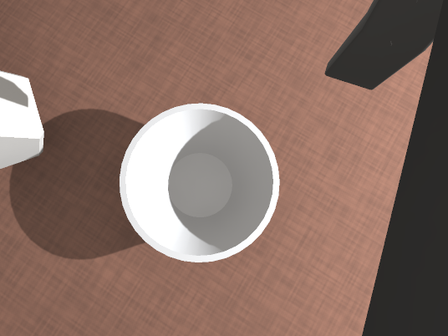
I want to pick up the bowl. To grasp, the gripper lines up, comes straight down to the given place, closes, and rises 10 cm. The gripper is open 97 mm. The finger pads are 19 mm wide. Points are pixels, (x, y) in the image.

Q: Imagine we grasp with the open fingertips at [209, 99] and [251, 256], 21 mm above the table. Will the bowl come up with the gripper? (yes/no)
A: yes
